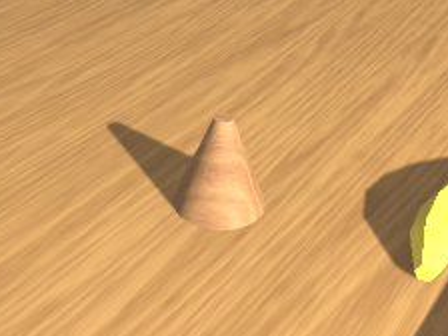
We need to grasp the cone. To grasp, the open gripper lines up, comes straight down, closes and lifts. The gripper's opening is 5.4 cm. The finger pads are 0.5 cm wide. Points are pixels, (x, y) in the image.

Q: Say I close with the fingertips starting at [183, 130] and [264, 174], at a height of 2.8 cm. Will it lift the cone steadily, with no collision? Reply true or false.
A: true
